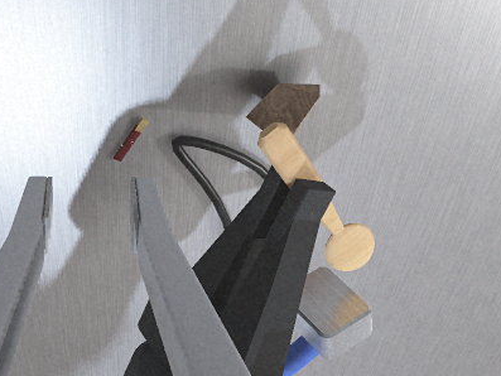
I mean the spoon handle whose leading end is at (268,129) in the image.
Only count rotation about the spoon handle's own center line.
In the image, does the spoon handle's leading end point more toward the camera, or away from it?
Toward
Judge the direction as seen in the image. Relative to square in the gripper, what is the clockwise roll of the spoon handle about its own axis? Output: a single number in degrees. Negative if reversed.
7
